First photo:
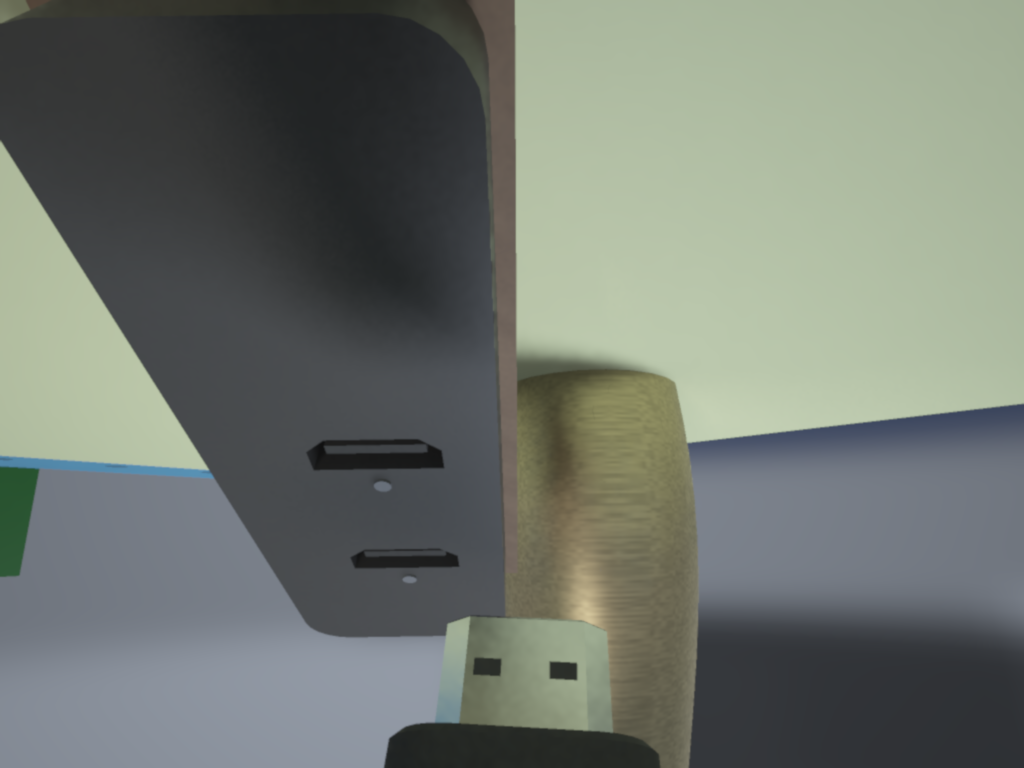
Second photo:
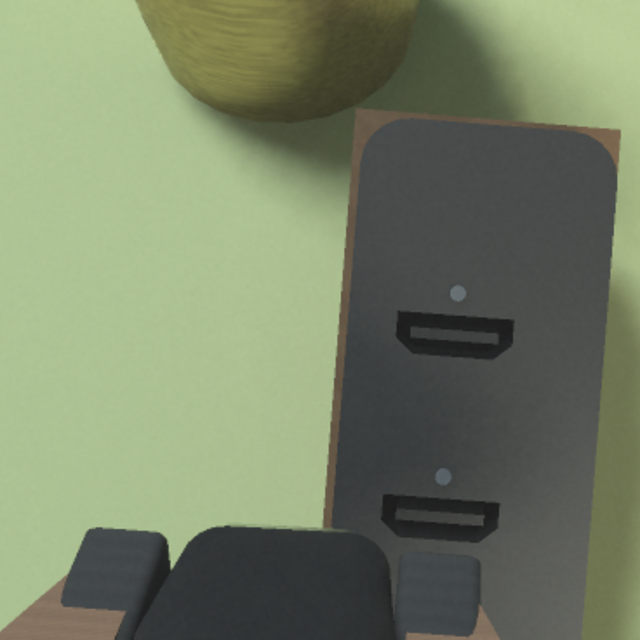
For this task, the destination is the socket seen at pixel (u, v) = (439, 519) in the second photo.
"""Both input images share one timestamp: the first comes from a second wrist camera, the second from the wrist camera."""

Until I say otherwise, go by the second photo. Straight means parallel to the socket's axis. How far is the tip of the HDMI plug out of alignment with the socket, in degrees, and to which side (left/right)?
4 degrees, left
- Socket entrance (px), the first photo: (374, 454)
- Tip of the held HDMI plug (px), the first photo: (526, 626)
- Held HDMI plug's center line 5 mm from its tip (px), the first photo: (524, 687)
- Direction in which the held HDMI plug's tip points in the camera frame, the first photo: [0.05, -0.71, 0.70]
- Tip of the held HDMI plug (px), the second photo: (292, 546)
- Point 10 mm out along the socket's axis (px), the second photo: (440, 544)
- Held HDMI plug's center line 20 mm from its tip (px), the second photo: (274, 619)
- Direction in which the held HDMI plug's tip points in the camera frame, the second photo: [-0.08, 0.00, 1.00]
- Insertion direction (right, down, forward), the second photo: [-0.01, 0.00, 1.00]
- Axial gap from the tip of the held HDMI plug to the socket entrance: 18.5 mm
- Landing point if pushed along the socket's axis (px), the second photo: (313, 500)
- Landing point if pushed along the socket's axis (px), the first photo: (521, 459)
